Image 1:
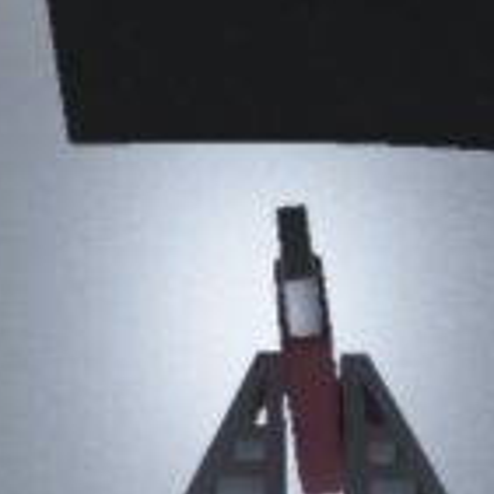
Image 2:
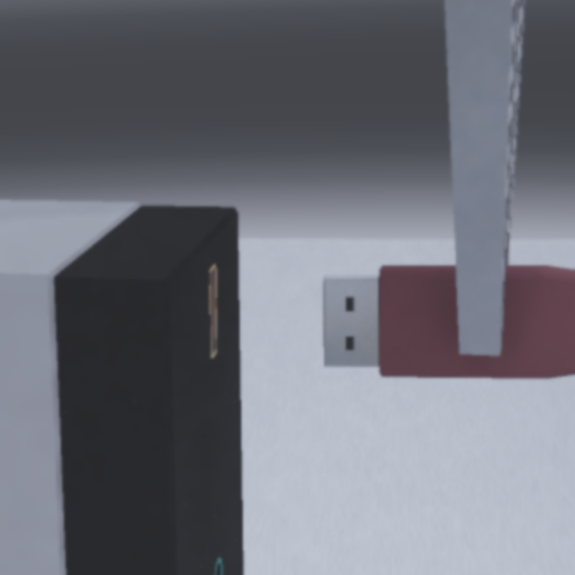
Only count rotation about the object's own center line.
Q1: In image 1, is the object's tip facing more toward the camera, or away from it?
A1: Toward
